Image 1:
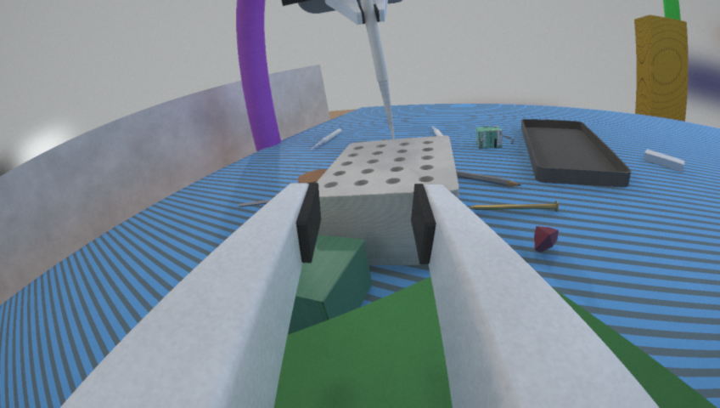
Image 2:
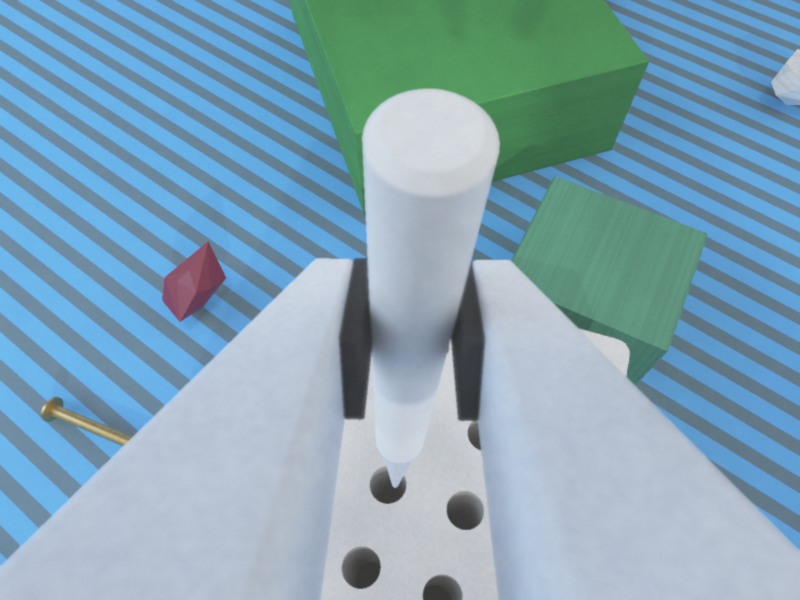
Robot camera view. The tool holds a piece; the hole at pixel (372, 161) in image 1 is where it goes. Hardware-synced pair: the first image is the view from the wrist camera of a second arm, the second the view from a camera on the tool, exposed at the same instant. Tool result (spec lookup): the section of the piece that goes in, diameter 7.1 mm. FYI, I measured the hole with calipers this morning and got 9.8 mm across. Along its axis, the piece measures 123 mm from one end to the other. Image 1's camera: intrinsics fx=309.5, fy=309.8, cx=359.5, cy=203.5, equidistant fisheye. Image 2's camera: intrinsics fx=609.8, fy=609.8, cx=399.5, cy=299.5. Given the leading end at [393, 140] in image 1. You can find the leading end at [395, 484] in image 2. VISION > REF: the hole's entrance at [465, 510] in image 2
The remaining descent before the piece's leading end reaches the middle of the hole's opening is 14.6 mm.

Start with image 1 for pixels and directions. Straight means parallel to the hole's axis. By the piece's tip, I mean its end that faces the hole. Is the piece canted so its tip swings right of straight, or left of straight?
Right
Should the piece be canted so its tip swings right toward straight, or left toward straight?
Left
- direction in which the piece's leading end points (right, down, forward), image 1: [0.20, 0.89, 0.40]
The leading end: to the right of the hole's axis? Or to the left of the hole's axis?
right
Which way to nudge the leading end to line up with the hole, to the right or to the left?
left
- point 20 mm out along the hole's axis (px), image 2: [472, 495]
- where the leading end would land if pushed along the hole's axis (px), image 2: [396, 495]
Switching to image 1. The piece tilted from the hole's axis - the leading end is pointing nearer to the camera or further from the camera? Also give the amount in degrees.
nearer, 1 degree
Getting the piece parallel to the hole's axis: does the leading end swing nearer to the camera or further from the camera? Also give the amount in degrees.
further, 1 degree
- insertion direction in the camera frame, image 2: [0.01, 0.47, 0.88]
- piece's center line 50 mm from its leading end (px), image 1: [381, 75]
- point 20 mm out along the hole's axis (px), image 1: [368, 136]
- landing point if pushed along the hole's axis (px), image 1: [396, 158]
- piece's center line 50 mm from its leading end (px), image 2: [400, 433]
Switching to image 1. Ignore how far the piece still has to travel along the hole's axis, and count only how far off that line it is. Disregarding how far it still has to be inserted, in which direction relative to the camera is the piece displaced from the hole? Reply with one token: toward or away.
toward
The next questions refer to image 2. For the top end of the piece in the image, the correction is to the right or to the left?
left
